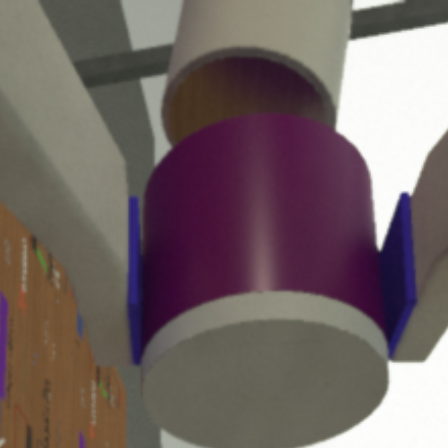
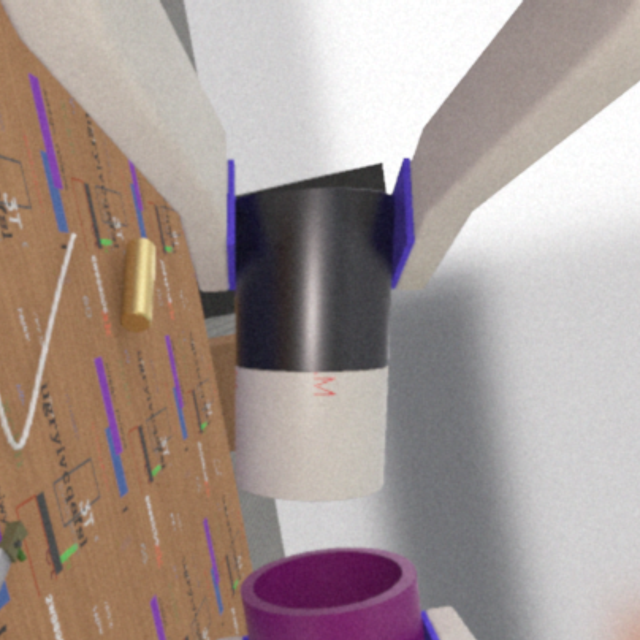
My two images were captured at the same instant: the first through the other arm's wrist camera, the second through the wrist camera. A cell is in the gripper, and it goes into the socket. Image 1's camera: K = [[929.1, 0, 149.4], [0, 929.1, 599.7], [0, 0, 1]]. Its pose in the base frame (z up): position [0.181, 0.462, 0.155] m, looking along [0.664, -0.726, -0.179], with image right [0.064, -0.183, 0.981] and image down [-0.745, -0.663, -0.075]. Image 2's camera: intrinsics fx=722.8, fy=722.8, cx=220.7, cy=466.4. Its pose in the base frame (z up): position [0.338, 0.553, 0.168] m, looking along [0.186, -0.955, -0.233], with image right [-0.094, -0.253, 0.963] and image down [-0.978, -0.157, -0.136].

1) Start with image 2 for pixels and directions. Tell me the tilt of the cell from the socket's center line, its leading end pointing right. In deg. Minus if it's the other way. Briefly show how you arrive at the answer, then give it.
Leading end at (308, 482)
50 mm back along its center line: (313, 253)
If it were straight, that would be at (275, 257)
The difference has a component of 38.1 px right
At about 4.76 px/mm, that's 38.1 / 4.76 = 8.0 mm
Its tail end leans asin(8.0 / 50) = 9° that way, so its leading end points left
Answer: -9
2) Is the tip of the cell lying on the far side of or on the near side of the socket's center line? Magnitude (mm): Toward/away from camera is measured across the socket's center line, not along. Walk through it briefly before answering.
Image 2: leading end at (308, 482), socket at (326, 577)
Image 1: leading end at (247, 125), socket at (256, 206)
Let g be the gap along the axis, d the offset away from image 2's camera, and s the offset to the right in image 2
s ≈ -0.9 mm
In image 2 it looks 21.5 mm out along the axis: 0.93 g + 0.37 d = 21.5
In image 1 it looks 14.1 mm out along the axis: 0.74 g - 0.67 d - 0.04 s = 14.1
Solving: g = 21.9 mm, d = 3.2 mm
Answer: far side, 3.2 mm
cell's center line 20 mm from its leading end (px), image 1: (261, 44)
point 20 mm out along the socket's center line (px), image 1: (253, 118)
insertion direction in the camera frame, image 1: [-0.01, 0.94, -0.33]
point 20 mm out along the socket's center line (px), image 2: (314, 493)
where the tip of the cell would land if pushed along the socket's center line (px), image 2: (321, 573)
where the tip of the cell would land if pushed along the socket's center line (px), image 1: (250, 220)
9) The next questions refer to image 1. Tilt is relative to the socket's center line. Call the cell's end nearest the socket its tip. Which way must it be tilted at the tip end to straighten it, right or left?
right
